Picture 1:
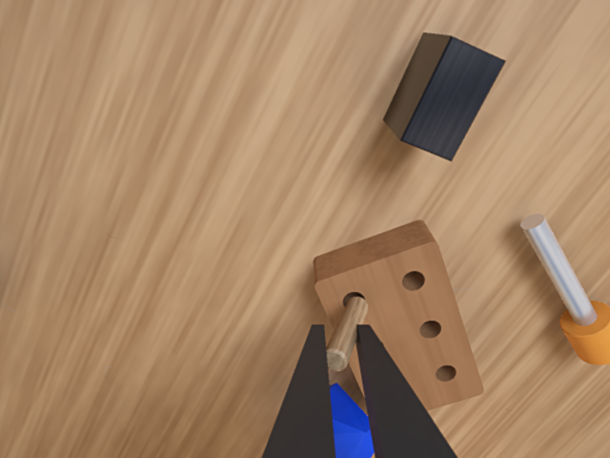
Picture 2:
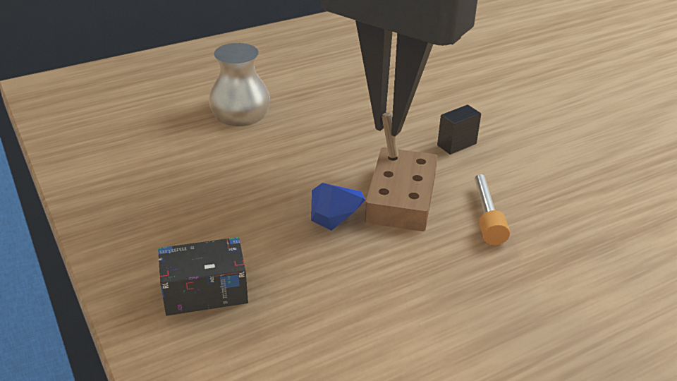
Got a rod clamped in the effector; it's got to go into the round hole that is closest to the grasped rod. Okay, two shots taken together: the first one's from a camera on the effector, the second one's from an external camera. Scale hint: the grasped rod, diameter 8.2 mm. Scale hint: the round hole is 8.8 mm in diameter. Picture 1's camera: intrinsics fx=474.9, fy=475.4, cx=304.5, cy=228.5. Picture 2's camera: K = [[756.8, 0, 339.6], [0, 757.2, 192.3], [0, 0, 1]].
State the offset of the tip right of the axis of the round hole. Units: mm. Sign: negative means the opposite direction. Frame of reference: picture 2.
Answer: 1.0

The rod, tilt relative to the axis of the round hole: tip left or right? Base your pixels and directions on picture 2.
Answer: Right

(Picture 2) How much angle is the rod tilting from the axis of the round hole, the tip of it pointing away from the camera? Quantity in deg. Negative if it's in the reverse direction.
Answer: -13

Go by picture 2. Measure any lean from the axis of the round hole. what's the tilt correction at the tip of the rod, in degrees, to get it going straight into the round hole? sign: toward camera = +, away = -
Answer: -13°
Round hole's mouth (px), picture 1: (353, 301)
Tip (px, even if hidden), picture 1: (357, 305)
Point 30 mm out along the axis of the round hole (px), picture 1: (363, 350)
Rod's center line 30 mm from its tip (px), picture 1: (340, 346)
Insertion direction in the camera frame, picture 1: [-0.01, -0.41, 0.91]
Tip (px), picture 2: (393, 156)
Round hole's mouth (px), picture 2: (392, 157)
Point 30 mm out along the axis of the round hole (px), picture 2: (394, 128)
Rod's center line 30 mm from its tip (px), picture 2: (388, 123)
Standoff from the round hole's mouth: 2.1 mm
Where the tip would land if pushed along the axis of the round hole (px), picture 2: (393, 158)
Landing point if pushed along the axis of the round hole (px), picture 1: (357, 302)
